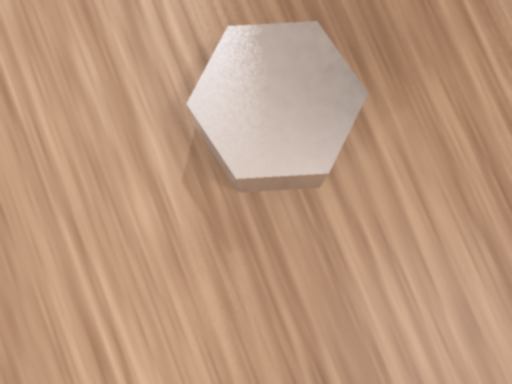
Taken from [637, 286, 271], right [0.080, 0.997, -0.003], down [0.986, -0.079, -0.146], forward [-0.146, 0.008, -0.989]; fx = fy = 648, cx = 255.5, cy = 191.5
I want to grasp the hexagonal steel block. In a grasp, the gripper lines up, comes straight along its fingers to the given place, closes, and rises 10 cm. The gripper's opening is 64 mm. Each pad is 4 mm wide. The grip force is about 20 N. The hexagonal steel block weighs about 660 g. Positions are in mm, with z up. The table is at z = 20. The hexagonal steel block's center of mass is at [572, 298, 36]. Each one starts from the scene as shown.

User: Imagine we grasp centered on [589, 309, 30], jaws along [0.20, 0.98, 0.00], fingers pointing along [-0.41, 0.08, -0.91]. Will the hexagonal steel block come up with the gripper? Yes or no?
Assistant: No

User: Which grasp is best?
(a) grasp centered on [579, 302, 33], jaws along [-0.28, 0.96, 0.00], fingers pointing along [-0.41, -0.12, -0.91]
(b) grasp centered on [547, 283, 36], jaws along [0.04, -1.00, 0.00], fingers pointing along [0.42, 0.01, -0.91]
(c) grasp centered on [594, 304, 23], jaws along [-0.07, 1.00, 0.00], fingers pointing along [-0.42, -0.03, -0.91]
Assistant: (a)

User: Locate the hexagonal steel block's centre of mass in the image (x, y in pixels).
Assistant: [276, 111]
